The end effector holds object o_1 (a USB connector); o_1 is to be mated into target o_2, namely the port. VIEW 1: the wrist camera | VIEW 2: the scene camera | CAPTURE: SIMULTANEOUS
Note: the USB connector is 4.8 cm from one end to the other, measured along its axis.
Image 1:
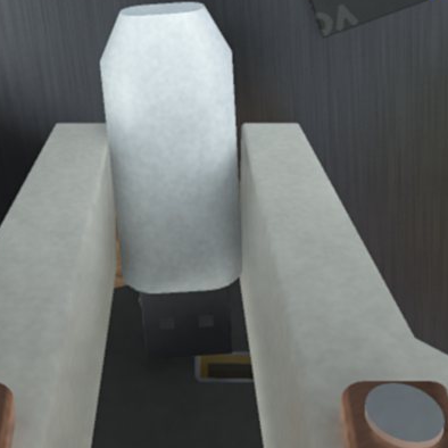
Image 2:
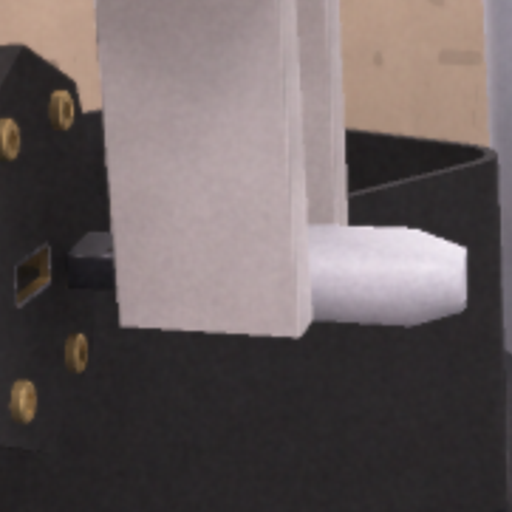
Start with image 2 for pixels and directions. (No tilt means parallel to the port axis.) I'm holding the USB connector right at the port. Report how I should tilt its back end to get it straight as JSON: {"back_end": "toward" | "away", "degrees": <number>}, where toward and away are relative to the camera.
{"back_end": "toward", "degrees": 4}
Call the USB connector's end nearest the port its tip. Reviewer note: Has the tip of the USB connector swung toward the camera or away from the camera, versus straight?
The tip has swung 4° toward the camera.
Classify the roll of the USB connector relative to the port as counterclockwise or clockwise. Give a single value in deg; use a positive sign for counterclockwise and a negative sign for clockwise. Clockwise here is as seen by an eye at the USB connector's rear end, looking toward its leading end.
+1
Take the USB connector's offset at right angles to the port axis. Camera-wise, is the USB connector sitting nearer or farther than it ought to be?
farther
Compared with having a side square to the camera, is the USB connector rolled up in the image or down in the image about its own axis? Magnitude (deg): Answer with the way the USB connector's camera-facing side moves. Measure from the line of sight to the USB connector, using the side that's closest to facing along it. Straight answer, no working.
down, 17 degrees
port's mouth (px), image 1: (242,366)
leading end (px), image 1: (188,346)
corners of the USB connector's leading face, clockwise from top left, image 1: (146,338), (230,333), (232,355), (145,360)
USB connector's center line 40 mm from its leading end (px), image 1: (167,74)
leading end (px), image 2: (76,259)
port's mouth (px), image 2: (32,274)
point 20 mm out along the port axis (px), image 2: (183,282)
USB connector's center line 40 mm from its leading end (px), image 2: (392,275)
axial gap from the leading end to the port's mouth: 0.4 cm
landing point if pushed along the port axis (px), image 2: (51,257)
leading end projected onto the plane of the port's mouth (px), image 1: (188,367)
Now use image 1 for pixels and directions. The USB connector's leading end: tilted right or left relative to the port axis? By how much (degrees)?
right, 4 degrees
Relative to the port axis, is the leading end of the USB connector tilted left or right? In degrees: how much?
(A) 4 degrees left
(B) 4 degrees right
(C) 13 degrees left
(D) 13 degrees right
B
